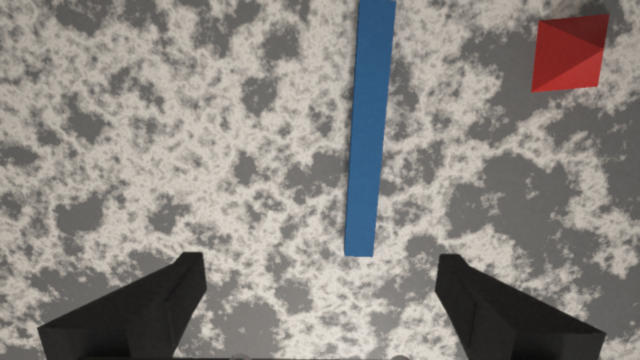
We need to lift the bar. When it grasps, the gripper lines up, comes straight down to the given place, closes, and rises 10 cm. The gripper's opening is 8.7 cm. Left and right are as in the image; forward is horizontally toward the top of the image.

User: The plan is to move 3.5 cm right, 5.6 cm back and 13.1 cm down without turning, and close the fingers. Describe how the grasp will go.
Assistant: It's held firmly, and lifts cleanly.

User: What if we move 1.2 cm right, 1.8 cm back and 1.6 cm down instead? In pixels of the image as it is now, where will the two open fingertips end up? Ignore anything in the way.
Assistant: [249, 286] and [444, 288]

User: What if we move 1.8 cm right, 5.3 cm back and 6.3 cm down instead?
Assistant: [280, 288] and [420, 289]

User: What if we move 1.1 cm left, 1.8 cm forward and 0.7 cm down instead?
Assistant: [178, 219] and [405, 221]

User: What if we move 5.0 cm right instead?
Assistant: [337, 271] and [569, 273]

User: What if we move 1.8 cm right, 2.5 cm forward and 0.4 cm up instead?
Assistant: [245, 214] and [501, 216]

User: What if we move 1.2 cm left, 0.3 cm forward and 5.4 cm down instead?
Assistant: [218, 209] and [378, 211]

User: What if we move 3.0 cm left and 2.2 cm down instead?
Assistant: [156, 243] and [350, 244]

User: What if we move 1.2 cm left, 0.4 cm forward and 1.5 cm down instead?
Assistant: [189, 242] and [395, 244]
